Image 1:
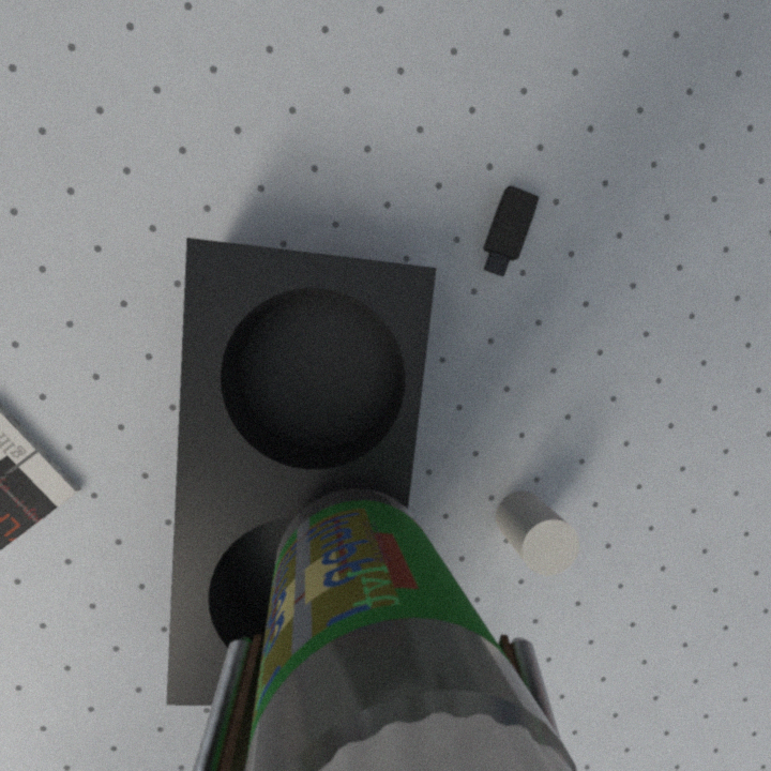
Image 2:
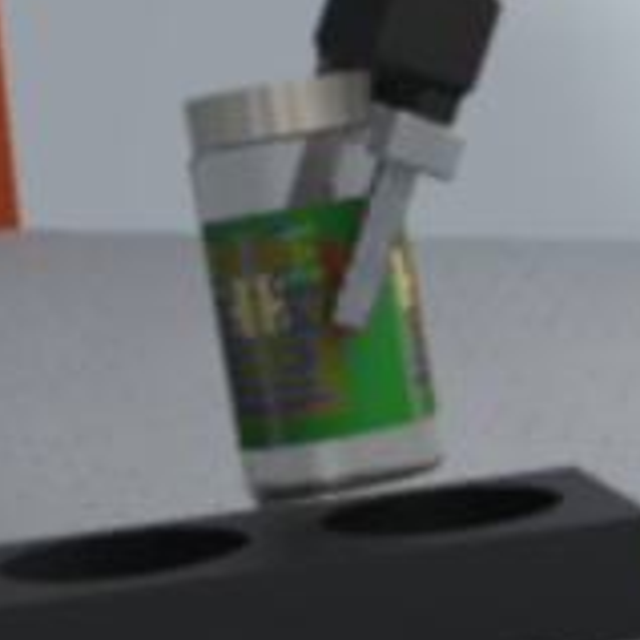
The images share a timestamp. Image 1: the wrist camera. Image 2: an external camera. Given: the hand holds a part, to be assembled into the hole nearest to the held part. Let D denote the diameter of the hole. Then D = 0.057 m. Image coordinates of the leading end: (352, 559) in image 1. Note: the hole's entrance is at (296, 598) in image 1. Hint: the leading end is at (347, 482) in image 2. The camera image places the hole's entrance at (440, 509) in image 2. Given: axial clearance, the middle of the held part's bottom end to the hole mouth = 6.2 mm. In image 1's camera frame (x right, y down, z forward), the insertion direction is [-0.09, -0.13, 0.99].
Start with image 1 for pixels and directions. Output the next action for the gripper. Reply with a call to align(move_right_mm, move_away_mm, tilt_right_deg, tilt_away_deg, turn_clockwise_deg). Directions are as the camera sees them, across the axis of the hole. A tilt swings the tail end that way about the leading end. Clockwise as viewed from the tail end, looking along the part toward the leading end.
align(-17.0, 18.2, -5, 4, 0)
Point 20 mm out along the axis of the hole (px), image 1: (288, 642)
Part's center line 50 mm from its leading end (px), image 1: (380, 681)
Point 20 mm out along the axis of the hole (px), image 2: (432, 424)
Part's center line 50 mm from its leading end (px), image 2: (311, 273)
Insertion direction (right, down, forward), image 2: [0.09, 0.99, 0.09]
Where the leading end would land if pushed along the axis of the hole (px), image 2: (350, 508)
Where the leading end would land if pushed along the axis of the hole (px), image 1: (352, 549)
